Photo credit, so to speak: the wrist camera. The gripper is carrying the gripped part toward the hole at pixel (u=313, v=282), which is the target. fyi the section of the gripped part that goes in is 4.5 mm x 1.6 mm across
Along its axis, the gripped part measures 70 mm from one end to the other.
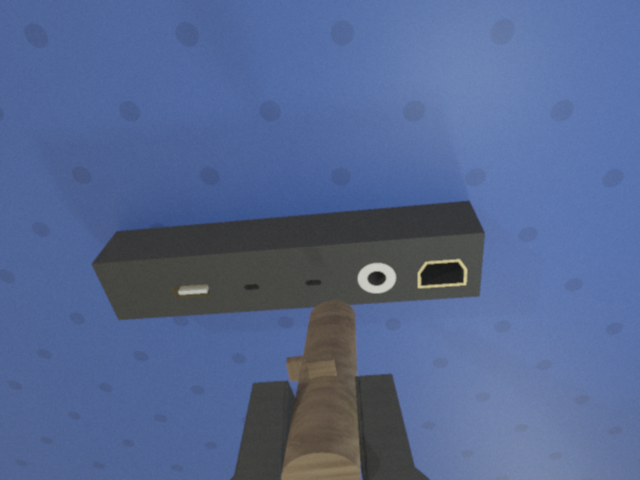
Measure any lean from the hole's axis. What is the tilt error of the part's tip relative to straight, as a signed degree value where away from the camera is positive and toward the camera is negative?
+16.0°

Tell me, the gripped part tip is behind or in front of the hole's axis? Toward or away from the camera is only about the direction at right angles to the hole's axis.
Behind

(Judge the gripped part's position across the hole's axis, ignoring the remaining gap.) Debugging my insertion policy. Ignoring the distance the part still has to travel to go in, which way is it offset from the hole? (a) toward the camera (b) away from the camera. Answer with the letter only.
b

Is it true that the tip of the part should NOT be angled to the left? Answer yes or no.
no

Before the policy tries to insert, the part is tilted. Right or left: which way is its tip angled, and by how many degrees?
Right, 1.7 degrees

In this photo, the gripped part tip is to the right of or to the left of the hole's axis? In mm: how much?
7 mm right

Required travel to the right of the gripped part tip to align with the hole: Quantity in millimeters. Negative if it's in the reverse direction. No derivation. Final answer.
-7
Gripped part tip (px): (333, 302)
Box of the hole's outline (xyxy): [305, 279, 321, 285]
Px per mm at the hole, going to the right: 3.1
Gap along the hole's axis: 6 mm
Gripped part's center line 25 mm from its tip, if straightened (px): (331, 363)
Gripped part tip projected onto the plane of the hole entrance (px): (333, 290)
